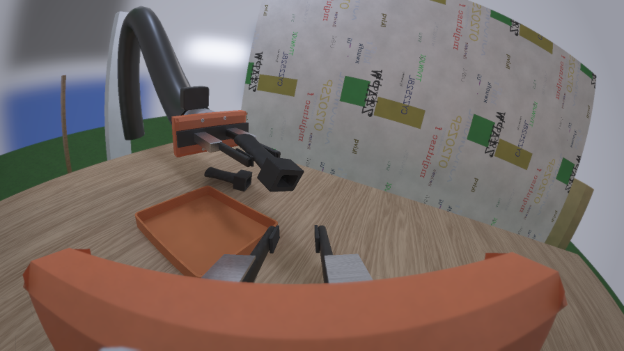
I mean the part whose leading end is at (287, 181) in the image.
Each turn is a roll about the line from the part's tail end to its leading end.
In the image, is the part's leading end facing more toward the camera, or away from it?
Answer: Toward
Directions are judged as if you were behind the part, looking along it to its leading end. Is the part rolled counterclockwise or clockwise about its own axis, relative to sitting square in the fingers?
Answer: Counterclockwise
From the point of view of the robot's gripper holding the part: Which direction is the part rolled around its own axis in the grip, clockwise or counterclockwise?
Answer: Counterclockwise
